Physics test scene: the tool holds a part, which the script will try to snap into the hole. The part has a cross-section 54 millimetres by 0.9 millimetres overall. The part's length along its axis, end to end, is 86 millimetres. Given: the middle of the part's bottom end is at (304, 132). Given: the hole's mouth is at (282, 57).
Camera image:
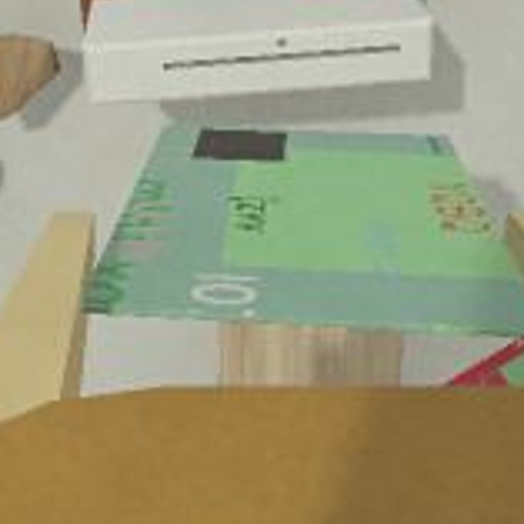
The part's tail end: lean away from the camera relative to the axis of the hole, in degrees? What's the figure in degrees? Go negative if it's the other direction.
-10
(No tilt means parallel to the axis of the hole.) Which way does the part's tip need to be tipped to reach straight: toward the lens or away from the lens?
Toward the lens, by 10°.
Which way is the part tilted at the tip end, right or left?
Right
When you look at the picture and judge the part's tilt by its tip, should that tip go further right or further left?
The tip should go further left.
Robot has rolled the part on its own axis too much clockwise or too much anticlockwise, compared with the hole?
clockwise
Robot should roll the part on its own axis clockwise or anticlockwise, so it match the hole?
anticlockwise
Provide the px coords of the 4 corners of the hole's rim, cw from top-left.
(167, 63), (397, 44), (397, 51), (167, 69)
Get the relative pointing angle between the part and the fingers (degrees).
10°
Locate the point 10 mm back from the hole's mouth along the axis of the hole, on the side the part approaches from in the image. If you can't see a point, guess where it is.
(286, 71)
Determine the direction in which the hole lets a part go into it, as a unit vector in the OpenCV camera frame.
[-0.02, -0.42, 0.91]
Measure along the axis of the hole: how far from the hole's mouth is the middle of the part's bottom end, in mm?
44.4 mm
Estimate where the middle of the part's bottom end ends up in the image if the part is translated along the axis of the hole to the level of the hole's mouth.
(281, 57)
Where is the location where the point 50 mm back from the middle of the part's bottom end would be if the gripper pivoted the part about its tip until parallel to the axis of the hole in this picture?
(343, 262)
